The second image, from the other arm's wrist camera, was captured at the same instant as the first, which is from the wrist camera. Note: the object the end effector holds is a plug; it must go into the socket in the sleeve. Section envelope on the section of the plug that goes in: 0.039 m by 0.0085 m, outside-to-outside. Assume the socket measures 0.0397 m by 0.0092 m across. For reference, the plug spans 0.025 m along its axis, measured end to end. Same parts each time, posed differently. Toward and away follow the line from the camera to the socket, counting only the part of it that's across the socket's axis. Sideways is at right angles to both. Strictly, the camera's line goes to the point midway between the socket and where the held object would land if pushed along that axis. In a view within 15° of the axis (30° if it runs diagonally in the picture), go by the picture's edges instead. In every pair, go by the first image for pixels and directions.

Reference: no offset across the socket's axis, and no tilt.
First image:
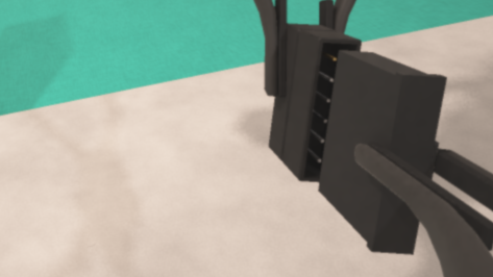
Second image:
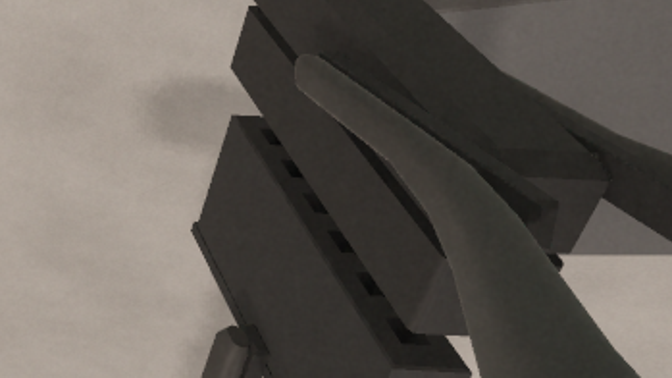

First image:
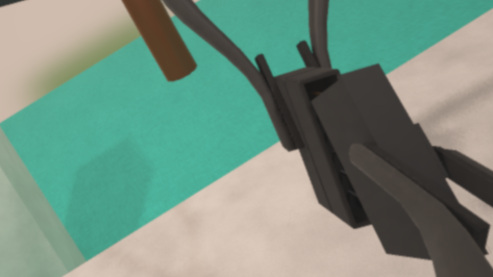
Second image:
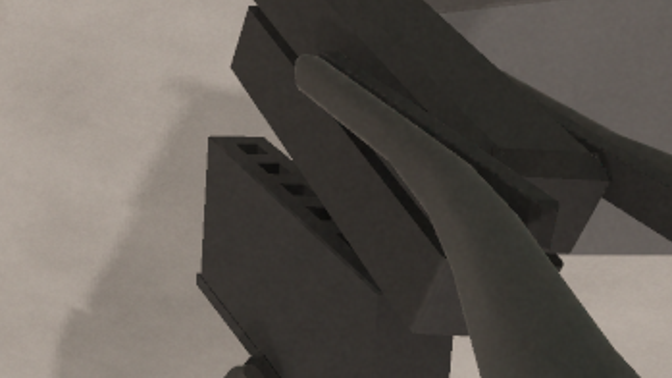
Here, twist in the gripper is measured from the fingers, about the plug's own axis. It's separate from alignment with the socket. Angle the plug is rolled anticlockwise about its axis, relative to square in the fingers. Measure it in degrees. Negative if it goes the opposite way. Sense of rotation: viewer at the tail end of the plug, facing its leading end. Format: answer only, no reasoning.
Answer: 18
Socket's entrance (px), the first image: (346, 148)
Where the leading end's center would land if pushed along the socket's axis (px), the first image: (348, 161)
